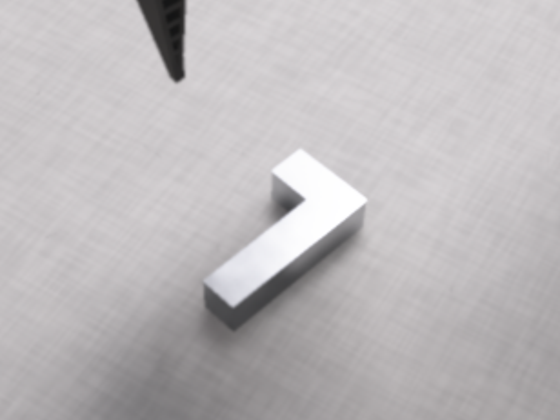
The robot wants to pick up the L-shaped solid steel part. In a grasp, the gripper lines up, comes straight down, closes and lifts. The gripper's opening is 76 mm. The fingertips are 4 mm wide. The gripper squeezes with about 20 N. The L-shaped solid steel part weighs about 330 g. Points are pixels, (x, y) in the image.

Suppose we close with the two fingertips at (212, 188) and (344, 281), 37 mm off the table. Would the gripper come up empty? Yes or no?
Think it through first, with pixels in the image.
Way in: clear.
Between the pads: nothing. They close 17 mm short of it.
Answer: Yes
